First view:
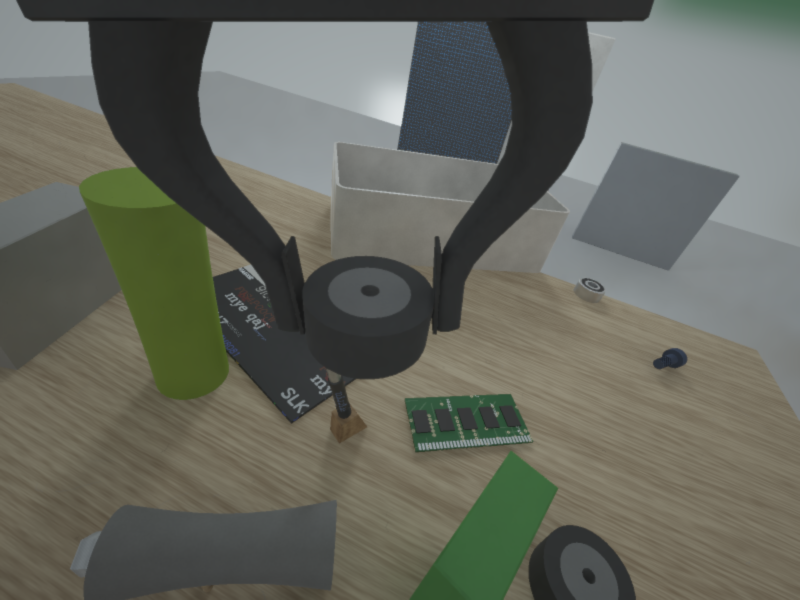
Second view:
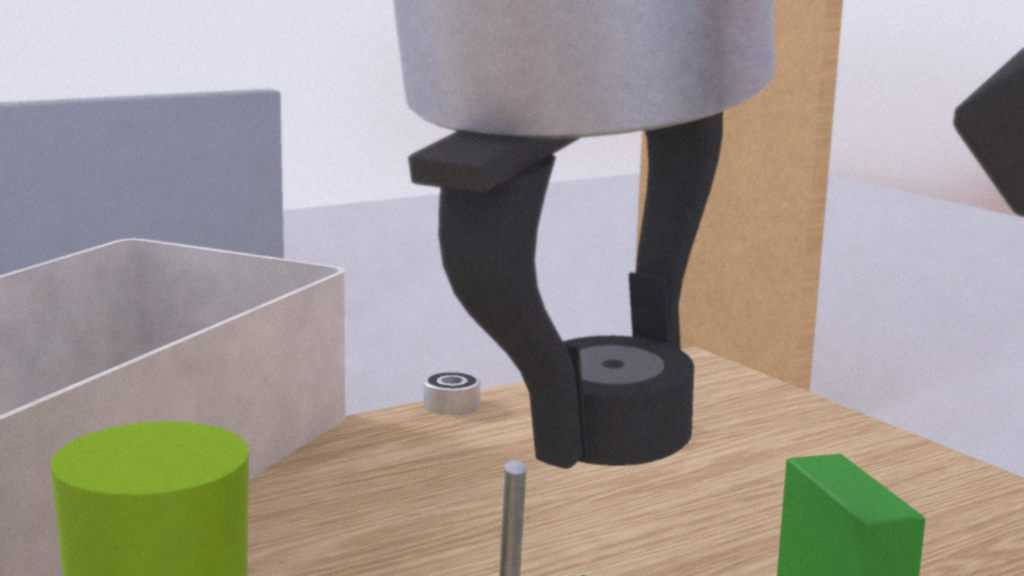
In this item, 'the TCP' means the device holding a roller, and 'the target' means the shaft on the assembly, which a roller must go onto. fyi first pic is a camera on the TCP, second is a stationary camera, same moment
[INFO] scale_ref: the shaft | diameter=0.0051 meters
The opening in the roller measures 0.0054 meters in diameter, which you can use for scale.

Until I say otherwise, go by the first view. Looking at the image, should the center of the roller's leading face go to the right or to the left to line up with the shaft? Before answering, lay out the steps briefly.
Leading end at (367, 334), shaft at (316, 311)
Gap along the axis ≈ 5.0 mm
Pushed straight on, it lands at (368, 343)
Its miss has a component of 44.3 px to the right
Scale that way ≈ 3.02 px/mm
Offset = 44.3 / 3.02 = 14.7 mm
Answer: Left
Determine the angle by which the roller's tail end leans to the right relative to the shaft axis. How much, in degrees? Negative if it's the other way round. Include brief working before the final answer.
Leading end at (367, 334)
10 mm back along its center line: (369, 309)
If it were straight, that would be at (364, 313)
The difference has a component of 5.0 px to the right
At about 3.4 px/mm, that's 5.0 / 3.4 = 1.5 mm
Its tail end leans asin(1.5 / 10) = 9° that way, so its leading end points to the left
Answer: 9
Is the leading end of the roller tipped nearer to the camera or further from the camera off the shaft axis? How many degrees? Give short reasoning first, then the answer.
Leading end at (367, 334)
10 mm back along its center line: (369, 309)
If it were straight, that would be at (364, 313)
The difference has a component of 2.6 px further from the camera
At about 2.53 px/mm, that's 2.6 / 2.53 = 1.0 mm
Its tail end leans asin(1.0 / 10) = 6° that way, so its leading end points nearer to the camera
Answer: 6° nearer
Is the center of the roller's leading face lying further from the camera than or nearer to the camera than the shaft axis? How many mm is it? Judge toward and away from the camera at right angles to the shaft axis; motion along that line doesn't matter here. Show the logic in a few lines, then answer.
The first view: leading end at (367, 334), shaft at (316, 311)
The second view: leading end at (612, 432), shaft at (515, 467)
Let g be the gap along the axis, d the offset away from the first view's camera, and s the offset to the right in the first view
s ≈ 14.7 mm
In the first view it looks -11.0 mm out along the axis: 0.69 g + 0.72 d - 0.06 s = -11.0
In the second view it looks 22.0 mm across the axis (right is positive): -0.96 d + 0.26 s = 22.0
Solving: g = 5.1 mm, d = -18.9 mm
Answer: 18.9 mm nearer
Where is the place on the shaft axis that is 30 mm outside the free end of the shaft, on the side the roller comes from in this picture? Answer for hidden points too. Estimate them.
(297, 242)
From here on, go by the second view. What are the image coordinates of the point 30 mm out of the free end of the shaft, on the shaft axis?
(522, 356)
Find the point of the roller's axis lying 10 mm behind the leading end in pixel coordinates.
(612, 392)
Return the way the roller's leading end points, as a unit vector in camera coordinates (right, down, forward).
[0.01, 0.95, 0.32]
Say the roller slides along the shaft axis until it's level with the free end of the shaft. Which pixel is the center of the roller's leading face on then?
(610, 449)
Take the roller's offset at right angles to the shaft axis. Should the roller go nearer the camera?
Yes
